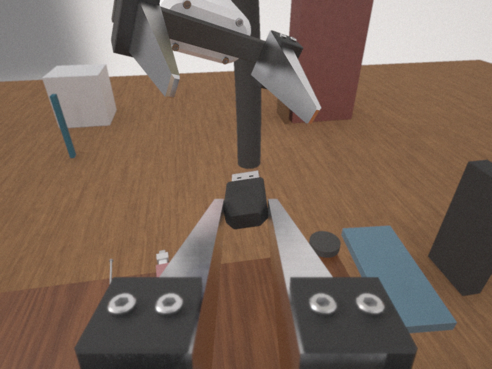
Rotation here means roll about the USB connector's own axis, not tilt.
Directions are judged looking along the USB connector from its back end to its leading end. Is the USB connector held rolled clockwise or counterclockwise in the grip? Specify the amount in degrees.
9° counterclockwise
